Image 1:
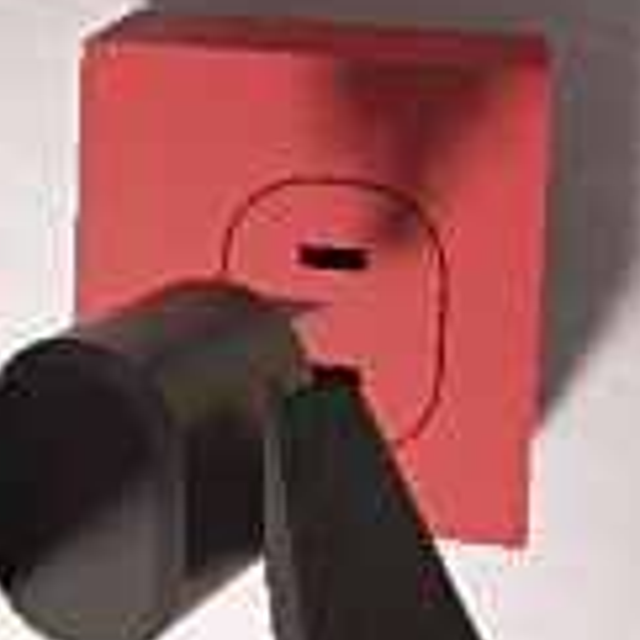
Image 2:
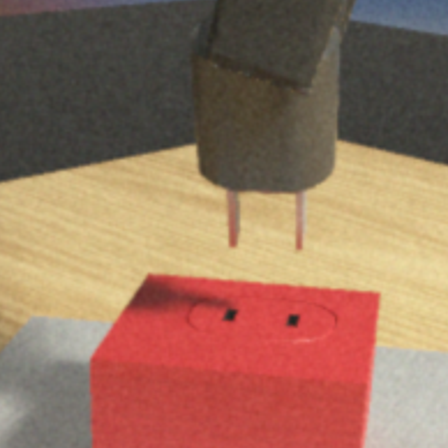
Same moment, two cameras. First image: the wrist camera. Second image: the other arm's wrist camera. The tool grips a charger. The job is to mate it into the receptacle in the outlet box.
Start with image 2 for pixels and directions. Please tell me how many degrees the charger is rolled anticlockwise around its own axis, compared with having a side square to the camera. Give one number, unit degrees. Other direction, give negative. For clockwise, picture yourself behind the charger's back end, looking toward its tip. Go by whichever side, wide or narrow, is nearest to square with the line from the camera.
-6
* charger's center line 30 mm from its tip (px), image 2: (265, 96)
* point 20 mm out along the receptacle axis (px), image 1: (308, 377)
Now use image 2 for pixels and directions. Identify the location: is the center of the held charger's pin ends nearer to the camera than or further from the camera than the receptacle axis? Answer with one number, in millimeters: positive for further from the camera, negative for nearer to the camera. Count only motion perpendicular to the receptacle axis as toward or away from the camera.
-2
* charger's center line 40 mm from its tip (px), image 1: (81, 496)
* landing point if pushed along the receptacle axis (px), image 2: (263, 320)
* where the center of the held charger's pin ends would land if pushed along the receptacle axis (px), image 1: (316, 321)
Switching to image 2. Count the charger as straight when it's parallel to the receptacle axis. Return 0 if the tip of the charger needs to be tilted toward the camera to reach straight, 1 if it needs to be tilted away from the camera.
0
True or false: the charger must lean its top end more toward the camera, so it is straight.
False
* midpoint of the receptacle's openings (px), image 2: (261, 317)
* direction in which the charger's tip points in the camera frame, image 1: [0.51, -0.02, 0.86]
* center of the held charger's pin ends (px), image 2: (267, 241)
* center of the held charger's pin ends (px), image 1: (298, 369)
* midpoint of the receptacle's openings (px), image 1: (330, 317)
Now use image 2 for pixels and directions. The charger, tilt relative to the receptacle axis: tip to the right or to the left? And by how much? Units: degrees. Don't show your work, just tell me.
right, 3°
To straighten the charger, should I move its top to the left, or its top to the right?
Top to the right
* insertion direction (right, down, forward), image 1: [0.22, -0.05, 0.97]
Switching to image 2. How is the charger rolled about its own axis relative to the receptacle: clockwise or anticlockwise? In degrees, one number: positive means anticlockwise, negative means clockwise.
2
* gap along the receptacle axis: 16 mm
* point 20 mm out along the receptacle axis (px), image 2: (266, 219)
